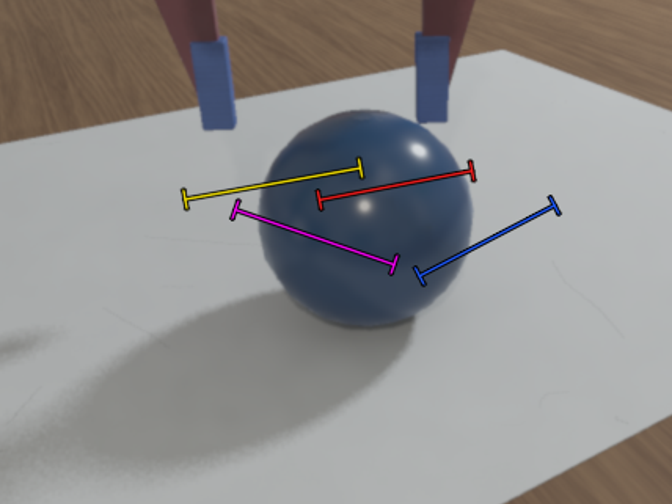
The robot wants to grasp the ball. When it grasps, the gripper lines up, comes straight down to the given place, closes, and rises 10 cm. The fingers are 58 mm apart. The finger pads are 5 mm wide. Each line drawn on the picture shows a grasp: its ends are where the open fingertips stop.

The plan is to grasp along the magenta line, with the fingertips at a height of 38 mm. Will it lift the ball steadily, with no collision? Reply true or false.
false
